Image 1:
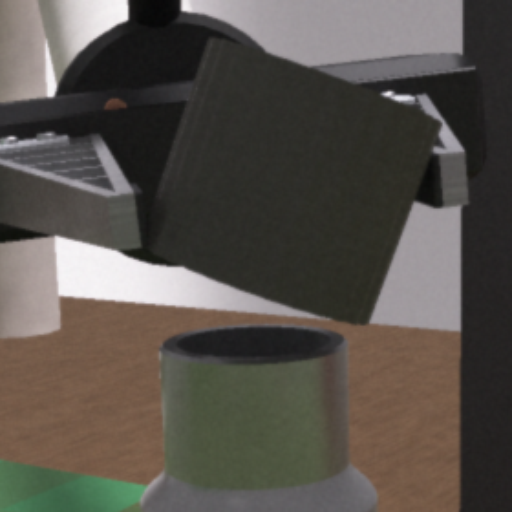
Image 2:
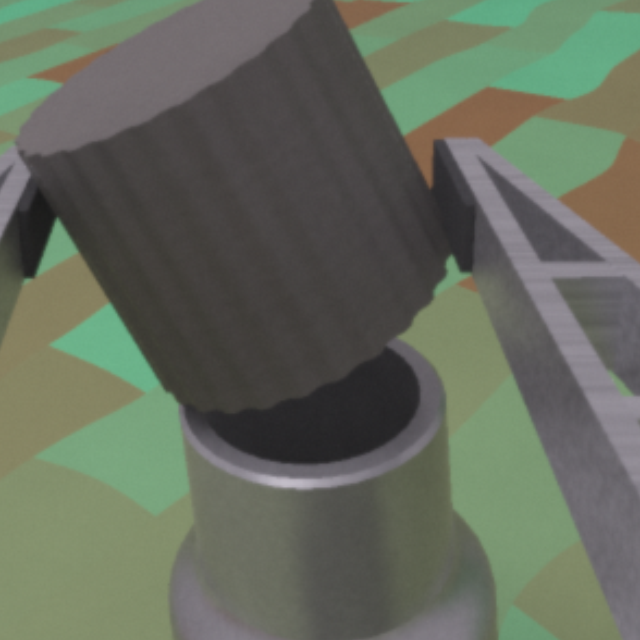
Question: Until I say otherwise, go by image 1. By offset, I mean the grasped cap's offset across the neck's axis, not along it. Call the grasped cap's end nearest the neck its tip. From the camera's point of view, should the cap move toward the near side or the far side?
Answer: Toward the far side.
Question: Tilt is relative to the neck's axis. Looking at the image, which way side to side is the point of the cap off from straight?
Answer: Left
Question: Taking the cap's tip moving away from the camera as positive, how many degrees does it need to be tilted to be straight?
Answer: 3°
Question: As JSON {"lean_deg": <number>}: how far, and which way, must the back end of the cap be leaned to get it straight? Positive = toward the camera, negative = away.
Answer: {"lean_deg": 3}
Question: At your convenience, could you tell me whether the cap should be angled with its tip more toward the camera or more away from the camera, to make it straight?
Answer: Away
